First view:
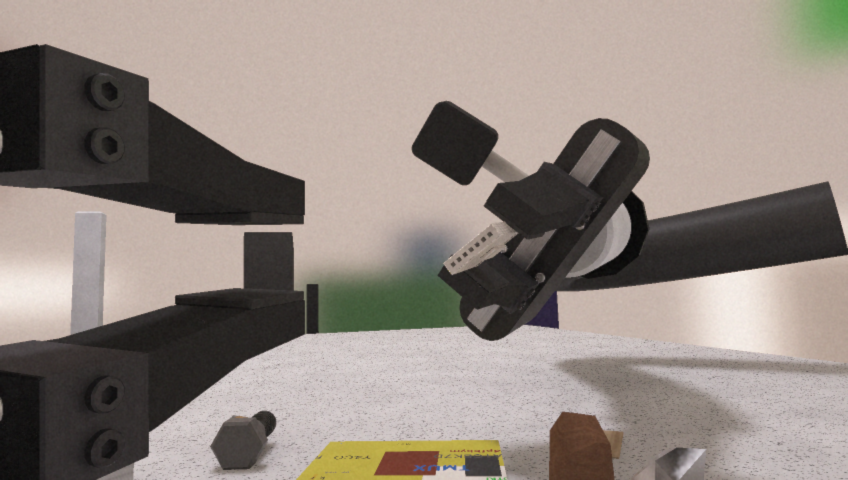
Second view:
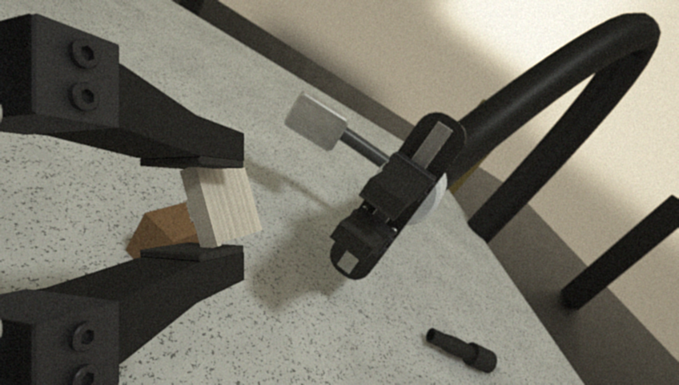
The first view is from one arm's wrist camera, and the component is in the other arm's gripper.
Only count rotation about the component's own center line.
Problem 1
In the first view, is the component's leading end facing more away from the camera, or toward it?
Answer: Toward

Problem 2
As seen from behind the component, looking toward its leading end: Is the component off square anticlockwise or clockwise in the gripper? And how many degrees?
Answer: Anticlockwise, 16 degrees
